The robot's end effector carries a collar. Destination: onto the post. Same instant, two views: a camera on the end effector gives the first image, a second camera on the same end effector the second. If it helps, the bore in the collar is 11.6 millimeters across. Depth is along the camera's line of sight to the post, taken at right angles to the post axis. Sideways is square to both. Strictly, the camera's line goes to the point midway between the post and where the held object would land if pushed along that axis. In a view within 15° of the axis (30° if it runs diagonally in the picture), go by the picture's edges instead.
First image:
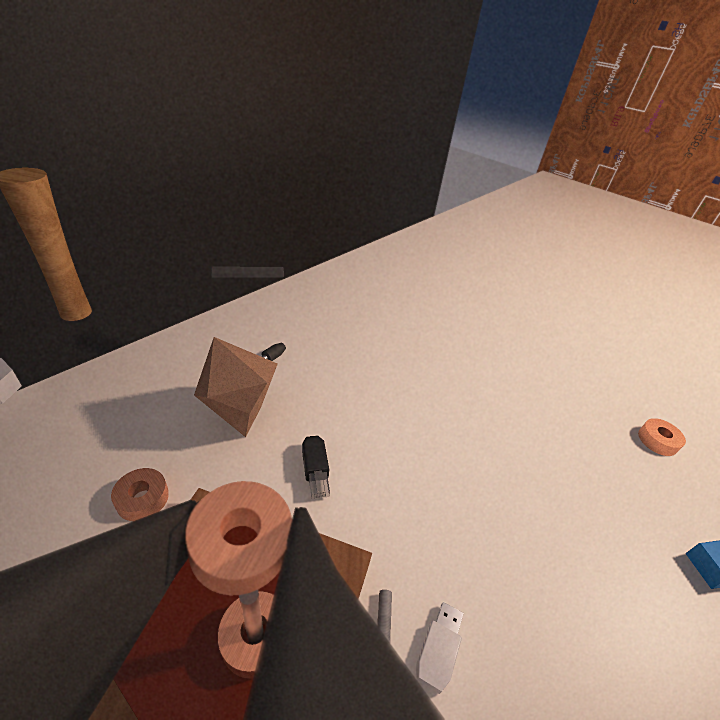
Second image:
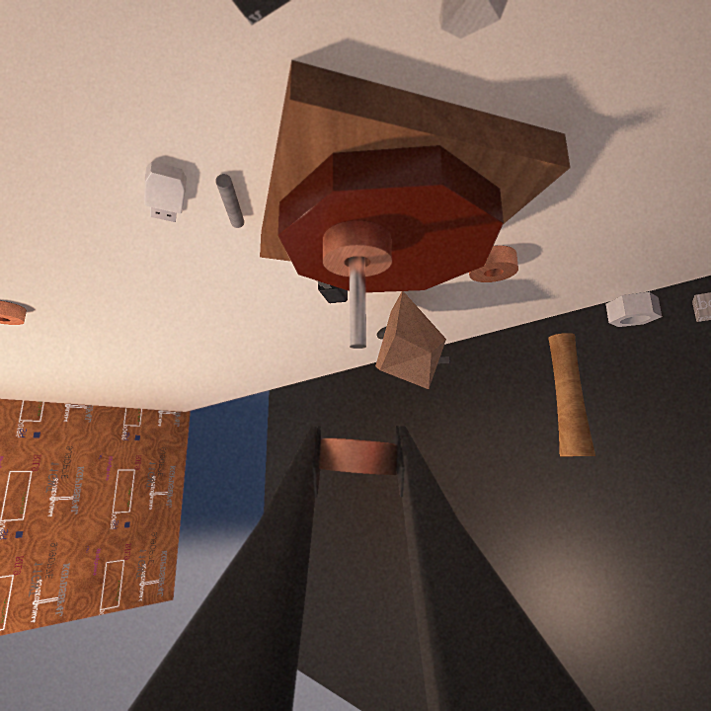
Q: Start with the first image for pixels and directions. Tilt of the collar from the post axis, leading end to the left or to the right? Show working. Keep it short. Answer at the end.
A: Leading end at [240, 543]
10 mm back along its center line: [240, 528]
If it were straight, that would be at [237, 527]
The difference has a component of 2.9 px to the right
At about 3.61 px/mm, that's 2.9 / 3.61 = 0.8 mm
Its rear end leans asin(0.8 / 10) = 5° that way, so its leading end points to the left
Answer: Left
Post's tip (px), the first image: [248, 594]
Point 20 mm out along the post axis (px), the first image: [245, 571]
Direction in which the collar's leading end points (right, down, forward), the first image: [-0.19, 0.74, 0.65]
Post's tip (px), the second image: [358, 346]
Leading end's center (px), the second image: [359, 442]
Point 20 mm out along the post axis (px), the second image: [358, 394]
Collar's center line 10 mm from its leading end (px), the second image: [357, 468]
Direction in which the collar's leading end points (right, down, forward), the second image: [0.08, -0.97, 0.24]
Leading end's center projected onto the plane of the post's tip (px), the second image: [358, 346]
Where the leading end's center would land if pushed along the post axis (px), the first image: [248, 592]
